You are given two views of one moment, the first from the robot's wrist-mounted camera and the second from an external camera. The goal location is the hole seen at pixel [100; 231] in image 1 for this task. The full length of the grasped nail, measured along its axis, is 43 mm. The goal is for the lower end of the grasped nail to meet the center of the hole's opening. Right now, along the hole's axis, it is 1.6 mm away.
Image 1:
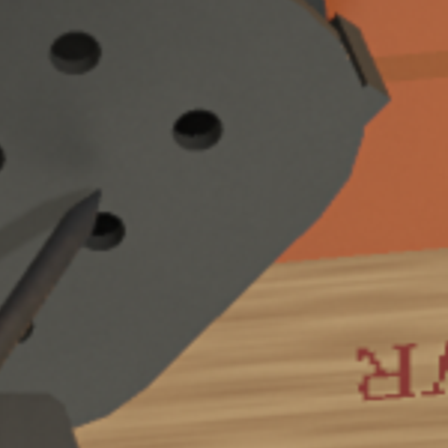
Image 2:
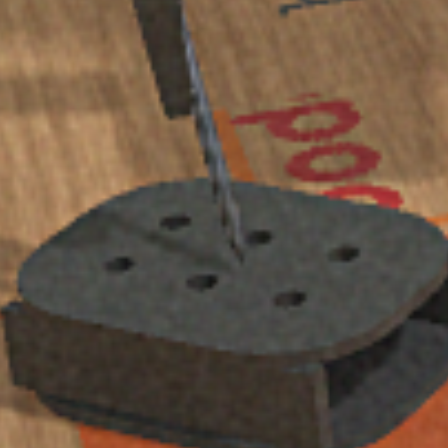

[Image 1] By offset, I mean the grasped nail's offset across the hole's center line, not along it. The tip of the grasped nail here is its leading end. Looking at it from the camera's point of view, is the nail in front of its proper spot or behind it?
front

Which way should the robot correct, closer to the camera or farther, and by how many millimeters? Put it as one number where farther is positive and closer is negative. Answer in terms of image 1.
+6.0 mm

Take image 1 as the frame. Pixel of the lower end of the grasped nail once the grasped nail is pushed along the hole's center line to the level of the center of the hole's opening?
(98, 179)

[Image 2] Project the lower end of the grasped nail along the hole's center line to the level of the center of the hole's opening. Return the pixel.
(245, 275)

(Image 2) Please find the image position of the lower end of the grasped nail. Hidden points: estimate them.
(243, 264)

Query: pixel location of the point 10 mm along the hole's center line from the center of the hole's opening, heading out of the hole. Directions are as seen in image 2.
(194, 217)

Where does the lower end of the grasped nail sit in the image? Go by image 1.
(100, 190)

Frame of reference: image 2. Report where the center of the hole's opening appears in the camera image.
(202, 281)

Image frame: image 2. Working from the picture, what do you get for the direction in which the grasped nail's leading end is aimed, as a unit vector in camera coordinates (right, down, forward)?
[0.27, 0.96, -0.12]

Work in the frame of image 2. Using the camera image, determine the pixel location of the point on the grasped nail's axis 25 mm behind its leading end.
(196, 93)

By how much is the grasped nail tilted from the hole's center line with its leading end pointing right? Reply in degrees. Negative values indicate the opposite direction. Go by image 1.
+32

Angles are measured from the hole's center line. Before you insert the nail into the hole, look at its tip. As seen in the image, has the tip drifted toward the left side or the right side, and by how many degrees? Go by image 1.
The right side, 32 degrees

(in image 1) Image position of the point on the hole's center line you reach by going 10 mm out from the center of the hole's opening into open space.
(112, 304)

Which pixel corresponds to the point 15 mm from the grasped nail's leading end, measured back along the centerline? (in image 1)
(23, 303)

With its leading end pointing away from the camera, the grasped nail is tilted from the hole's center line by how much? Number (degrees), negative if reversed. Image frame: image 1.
-4

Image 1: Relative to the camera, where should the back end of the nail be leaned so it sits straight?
Toward the camera

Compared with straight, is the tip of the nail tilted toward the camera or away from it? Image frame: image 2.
The tip is tilted 32° toward the camera.

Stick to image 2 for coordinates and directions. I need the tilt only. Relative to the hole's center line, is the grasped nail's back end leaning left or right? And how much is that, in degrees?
Left, 8 deg

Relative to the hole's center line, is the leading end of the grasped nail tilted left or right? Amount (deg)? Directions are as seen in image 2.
Right, 8 deg
